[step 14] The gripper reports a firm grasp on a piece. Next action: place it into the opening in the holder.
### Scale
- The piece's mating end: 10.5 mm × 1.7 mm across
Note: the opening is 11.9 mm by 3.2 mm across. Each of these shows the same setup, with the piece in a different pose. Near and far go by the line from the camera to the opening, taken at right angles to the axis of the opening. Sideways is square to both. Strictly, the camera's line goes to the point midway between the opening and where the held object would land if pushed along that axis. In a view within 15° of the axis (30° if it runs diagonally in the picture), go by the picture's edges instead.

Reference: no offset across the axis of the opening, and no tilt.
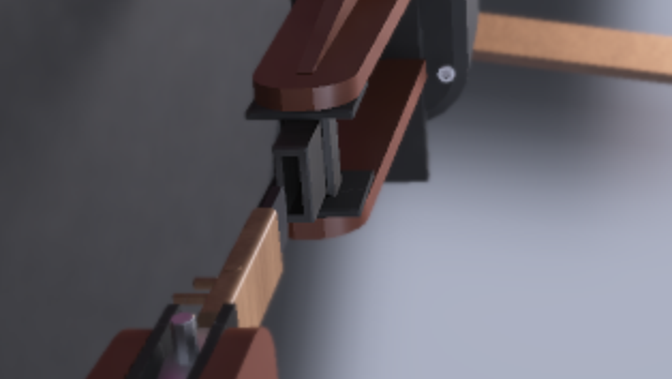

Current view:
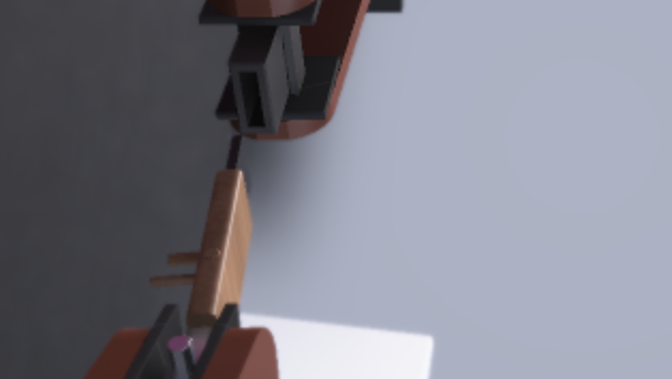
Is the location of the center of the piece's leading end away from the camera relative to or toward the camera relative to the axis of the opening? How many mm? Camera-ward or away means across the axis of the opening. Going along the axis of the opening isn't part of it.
5.5 mm away
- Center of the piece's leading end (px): (242, 156)
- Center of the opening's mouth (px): (252, 100)

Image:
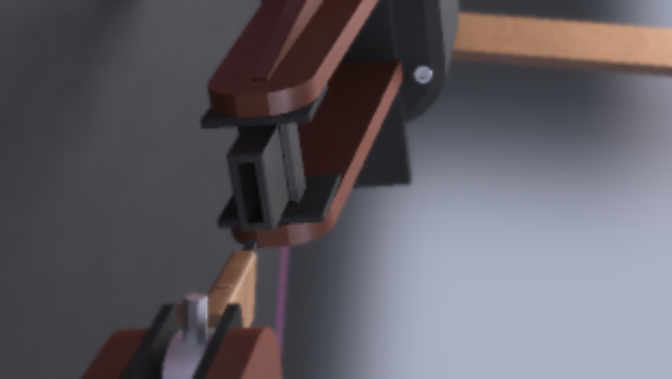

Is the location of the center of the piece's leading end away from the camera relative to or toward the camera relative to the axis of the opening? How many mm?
9.1 mm away
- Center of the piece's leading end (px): (252, 265)
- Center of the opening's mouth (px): (250, 193)

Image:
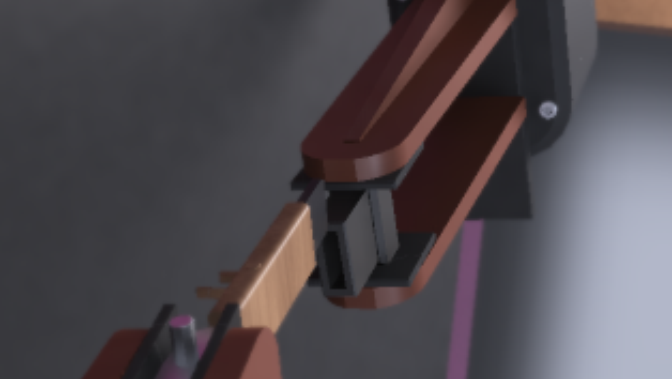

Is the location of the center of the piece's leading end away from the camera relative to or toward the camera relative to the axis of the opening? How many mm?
9.5 mm toward
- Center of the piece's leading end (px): (321, 202)
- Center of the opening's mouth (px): (333, 260)

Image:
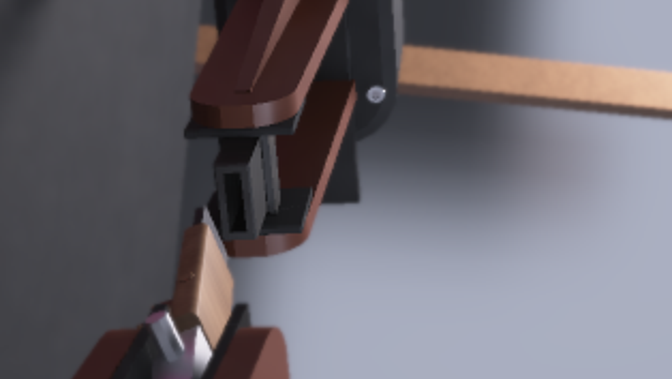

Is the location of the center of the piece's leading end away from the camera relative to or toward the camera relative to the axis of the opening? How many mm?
1.7 mm away
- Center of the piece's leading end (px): (211, 229)
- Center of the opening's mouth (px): (235, 203)

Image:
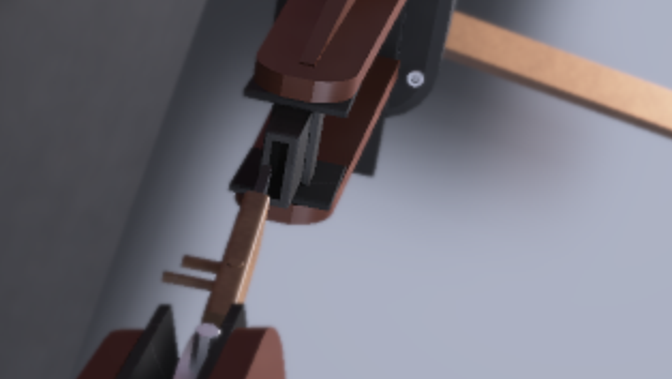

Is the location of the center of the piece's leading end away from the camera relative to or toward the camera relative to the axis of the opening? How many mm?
4.7 mm toward
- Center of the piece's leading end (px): (263, 187)
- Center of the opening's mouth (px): (276, 170)

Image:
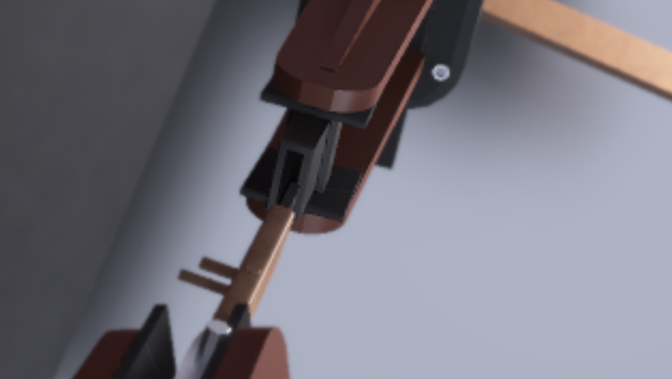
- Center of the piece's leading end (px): (289, 204)
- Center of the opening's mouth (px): (289, 180)

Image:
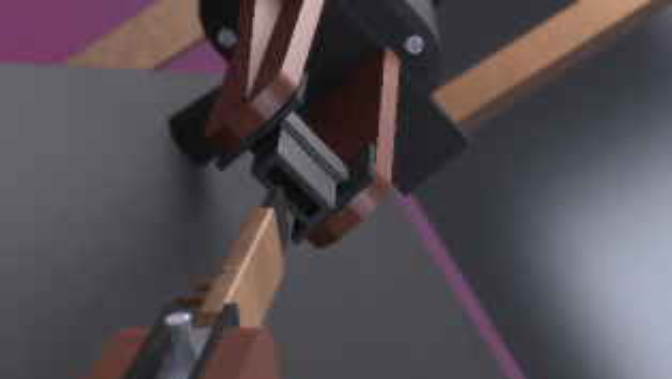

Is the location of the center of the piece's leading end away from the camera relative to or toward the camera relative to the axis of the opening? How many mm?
0.6 mm away
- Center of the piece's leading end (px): (281, 209)
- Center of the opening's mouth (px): (292, 191)
